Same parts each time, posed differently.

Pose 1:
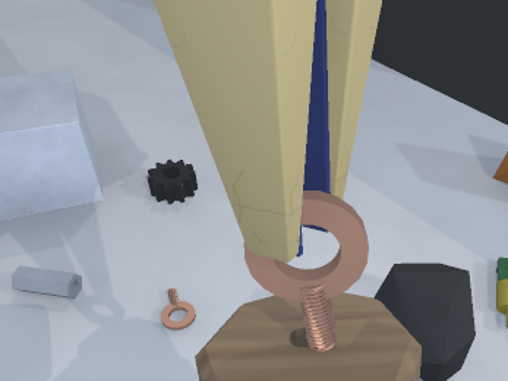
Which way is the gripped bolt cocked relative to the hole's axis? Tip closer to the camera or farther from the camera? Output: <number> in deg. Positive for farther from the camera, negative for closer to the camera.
4
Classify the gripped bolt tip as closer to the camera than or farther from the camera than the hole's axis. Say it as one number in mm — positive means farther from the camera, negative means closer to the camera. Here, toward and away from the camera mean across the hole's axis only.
-2
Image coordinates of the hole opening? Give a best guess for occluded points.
[304, 337]
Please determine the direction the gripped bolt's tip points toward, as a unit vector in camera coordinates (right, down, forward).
[0.09, 0.83, 0.54]

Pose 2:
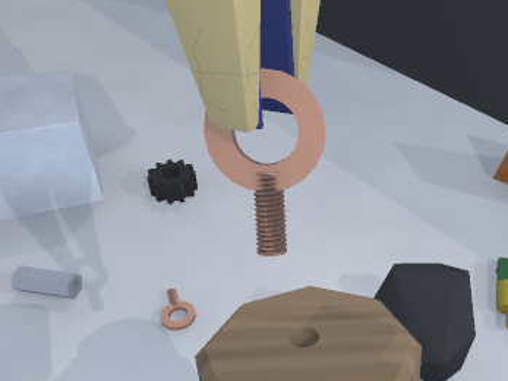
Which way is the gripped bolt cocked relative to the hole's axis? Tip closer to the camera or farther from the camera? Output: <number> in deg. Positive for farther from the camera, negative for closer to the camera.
-15
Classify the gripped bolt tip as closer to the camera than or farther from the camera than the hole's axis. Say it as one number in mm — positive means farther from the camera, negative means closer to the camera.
3
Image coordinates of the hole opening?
[304, 337]
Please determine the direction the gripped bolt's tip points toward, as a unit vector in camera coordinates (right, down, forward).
[0.01, 0.97, 0.23]

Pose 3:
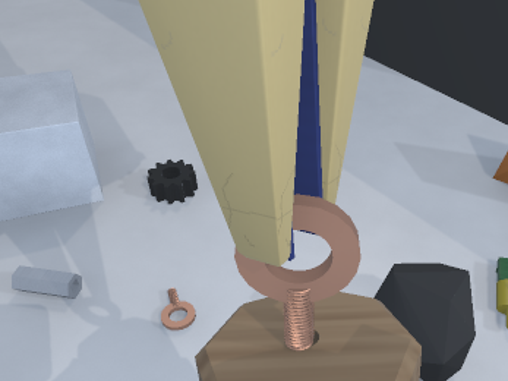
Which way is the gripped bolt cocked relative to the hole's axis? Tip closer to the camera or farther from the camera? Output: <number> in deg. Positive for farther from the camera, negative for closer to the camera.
9
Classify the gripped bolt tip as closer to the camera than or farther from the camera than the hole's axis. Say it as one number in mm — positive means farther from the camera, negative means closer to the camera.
-1
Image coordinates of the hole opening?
[304, 337]
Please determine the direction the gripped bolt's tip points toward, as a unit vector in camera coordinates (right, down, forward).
[-0.05, 0.80, 0.60]

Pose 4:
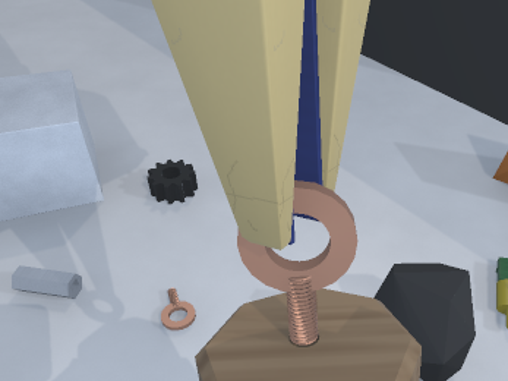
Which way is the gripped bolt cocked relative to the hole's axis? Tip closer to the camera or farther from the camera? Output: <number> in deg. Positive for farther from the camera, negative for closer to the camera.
0
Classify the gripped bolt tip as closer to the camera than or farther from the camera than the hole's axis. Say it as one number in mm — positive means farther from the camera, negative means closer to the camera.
0
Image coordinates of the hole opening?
[304, 337]
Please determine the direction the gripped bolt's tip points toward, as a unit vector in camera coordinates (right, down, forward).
[0.01, 0.88, 0.48]

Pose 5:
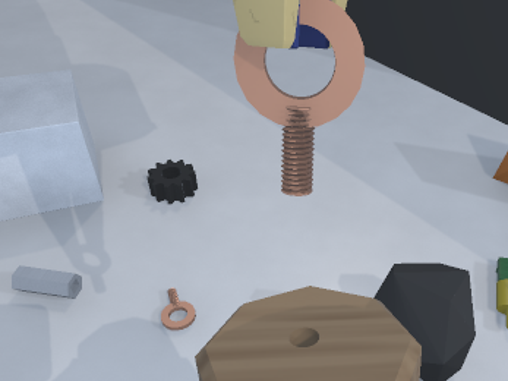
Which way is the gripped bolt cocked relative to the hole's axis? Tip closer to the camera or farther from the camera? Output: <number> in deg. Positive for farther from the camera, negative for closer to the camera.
-6
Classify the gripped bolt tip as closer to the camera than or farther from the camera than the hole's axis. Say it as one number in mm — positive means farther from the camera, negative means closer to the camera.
4
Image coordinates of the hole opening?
[304, 337]
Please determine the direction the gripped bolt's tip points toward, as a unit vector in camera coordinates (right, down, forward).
[-0.06, 0.93, 0.37]
